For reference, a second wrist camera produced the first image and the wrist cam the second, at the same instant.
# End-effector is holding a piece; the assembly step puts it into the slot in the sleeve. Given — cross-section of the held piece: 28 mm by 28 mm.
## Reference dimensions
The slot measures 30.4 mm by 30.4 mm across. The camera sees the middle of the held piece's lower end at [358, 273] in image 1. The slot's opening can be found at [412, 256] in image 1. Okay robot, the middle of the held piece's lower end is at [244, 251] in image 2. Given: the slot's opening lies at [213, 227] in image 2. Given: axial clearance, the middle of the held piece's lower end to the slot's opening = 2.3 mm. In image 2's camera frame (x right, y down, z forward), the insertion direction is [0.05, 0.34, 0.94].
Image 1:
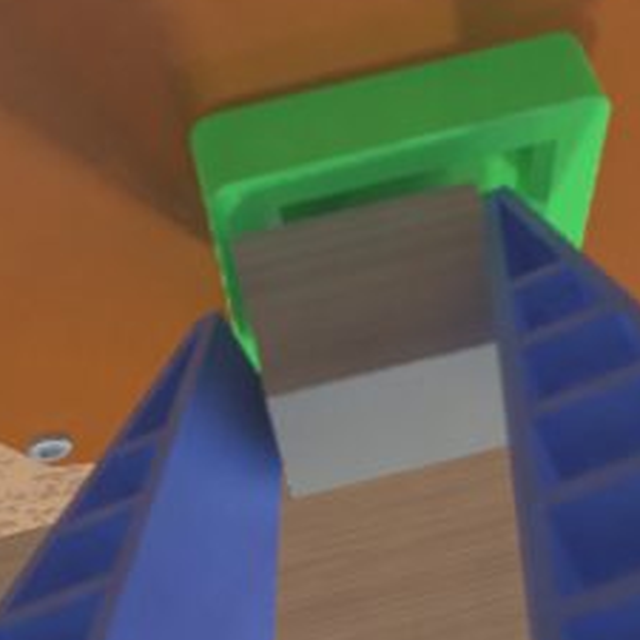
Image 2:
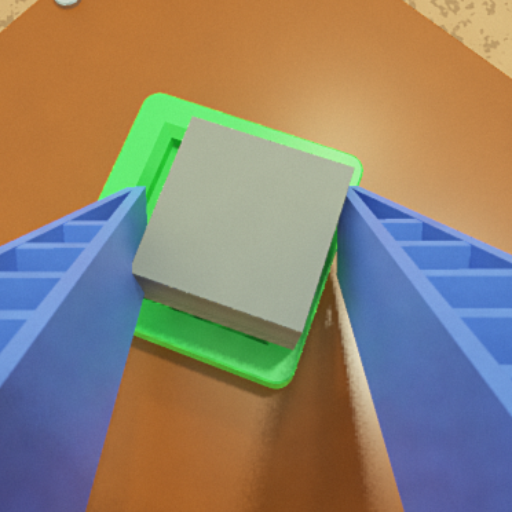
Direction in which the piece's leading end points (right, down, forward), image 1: [-0.23, -0.82, 0.52]
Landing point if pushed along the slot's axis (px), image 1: [353, 257]
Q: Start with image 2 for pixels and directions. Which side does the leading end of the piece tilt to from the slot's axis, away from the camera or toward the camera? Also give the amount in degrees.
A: 1 deg away
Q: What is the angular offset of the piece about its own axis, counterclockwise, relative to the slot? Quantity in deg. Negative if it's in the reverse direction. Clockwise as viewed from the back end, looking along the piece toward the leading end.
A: 1
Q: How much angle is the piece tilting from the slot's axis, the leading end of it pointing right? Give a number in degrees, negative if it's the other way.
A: -2
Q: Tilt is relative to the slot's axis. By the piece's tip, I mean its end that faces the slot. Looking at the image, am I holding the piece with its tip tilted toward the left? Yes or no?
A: Yes
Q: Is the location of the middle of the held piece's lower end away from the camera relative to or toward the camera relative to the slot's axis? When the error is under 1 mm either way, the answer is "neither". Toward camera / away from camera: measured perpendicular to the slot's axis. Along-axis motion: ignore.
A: Toward
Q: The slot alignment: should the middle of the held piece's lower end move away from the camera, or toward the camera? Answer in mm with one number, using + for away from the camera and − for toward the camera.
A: 6.5
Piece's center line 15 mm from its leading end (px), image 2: [244, 228]
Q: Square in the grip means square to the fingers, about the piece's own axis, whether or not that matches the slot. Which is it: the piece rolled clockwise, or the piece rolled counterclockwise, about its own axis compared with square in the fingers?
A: Clockwise
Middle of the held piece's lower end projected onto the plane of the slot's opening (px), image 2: [244, 255]
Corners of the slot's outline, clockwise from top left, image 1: [283, 216], [540, 152], [520, 288], [301, 345]
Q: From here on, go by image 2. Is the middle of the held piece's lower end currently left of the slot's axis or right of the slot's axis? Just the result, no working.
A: Right
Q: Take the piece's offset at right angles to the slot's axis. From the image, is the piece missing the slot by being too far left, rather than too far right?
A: No
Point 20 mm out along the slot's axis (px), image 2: [204, 190]
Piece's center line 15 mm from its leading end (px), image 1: [390, 382]
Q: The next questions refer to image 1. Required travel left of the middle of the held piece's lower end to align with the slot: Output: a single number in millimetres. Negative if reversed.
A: -6.8
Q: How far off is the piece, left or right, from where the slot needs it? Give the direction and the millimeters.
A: 6.8 mm left
